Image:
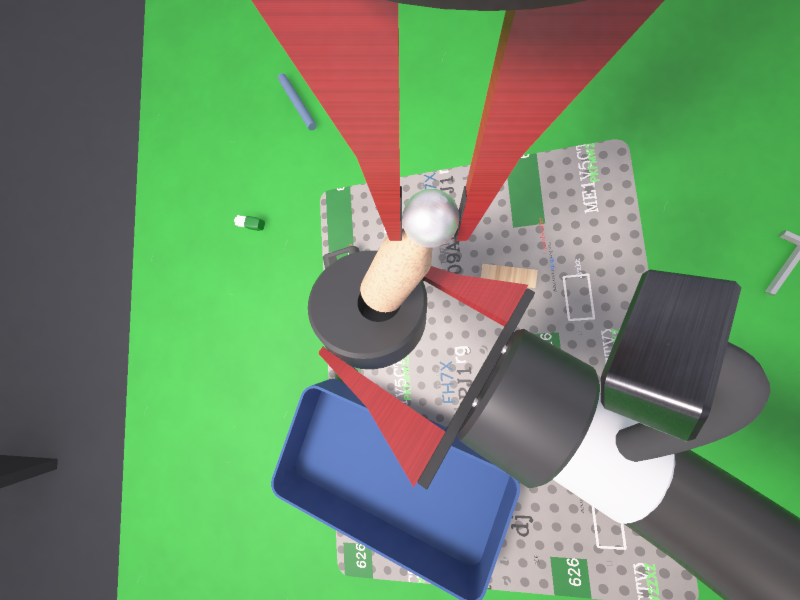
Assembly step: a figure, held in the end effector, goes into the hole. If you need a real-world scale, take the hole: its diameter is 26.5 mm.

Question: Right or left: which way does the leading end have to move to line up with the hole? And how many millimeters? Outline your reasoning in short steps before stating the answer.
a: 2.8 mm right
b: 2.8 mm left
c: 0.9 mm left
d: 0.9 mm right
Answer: Leading end at (382, 292), hole at (379, 301)
Gap along the axis ≈ 13.7 mm
Pushed straight in, it lands at (384, 302)
Its miss has a component of 4.7 px right
Scale that way ≈ 1.68 px/mm
Offset = 4.7 / 1.68 = 2.8 mm
Final answer: b
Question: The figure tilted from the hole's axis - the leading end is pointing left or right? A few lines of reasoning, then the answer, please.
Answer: Leading end at (382, 292)
50 mm back along its center line: (417, 239)
If it were straight, that would be at (370, 237)
The difference has a component of 44.9 px right
At about 2.35 px/mm, that's 44.9 / 2.35 = 19.1 mm
Its back end leans asin(19.1 / 50) = 22° that way, so its leading end points left
Final answer: Left
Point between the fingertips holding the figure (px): (428, 236)
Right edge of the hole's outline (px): (400, 296)
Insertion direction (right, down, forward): [0.04, 0.44, 0.90]
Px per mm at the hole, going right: 1.7
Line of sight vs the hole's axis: 27°
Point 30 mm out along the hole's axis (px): (373, 276)
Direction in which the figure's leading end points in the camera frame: [-0.35, 0.44, 0.83]
